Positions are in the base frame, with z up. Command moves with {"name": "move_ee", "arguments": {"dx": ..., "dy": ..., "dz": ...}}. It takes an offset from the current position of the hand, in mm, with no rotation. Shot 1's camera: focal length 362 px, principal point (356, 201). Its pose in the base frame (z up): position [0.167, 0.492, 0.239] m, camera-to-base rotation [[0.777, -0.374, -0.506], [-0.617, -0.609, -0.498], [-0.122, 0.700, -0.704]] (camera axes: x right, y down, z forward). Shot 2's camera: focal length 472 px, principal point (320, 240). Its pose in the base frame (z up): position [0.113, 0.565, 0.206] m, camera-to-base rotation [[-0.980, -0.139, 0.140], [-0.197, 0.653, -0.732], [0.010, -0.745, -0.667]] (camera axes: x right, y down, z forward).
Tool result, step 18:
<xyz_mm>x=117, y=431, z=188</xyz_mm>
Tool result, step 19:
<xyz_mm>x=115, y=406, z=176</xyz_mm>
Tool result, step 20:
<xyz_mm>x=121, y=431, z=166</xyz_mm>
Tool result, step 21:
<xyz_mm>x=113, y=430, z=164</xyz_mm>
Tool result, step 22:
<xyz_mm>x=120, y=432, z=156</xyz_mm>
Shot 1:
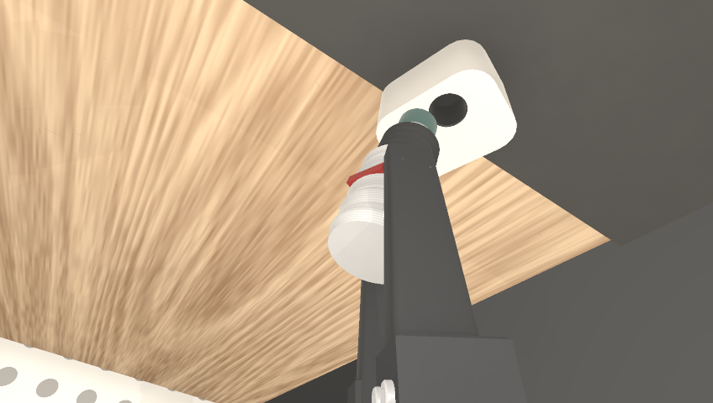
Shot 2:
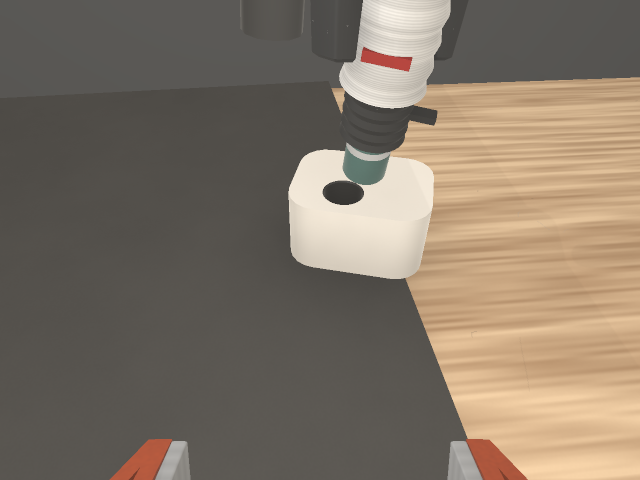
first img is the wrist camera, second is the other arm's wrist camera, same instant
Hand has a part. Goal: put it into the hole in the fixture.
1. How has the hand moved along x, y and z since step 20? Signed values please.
x=-1, y=1, z=-10
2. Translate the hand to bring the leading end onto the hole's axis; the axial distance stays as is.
{"name": "move_ee", "arguments": {"dx": 8, "dy": -11, "dz": 0}}
